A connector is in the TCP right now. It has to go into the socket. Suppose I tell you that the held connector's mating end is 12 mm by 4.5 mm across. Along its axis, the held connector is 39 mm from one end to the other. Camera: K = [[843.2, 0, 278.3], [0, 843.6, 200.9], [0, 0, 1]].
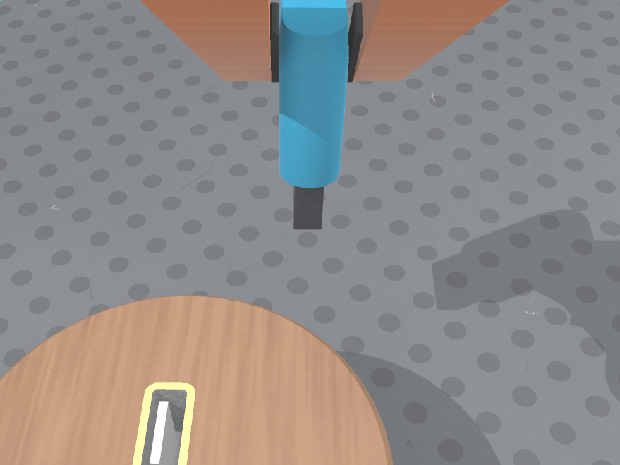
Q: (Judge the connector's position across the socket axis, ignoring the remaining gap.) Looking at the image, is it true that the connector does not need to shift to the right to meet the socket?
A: Yes

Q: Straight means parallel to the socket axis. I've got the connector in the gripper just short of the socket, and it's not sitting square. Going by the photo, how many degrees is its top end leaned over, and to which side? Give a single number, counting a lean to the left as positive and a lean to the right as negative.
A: -2°

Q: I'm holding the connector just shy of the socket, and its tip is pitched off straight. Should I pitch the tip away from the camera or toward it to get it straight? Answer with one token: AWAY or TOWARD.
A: TOWARD

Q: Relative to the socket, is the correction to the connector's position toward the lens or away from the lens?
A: Toward the lens

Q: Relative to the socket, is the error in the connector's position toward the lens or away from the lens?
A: Away from the lens

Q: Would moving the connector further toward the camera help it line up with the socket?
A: Yes

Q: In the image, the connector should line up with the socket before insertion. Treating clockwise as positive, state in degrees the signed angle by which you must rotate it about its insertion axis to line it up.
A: +2°
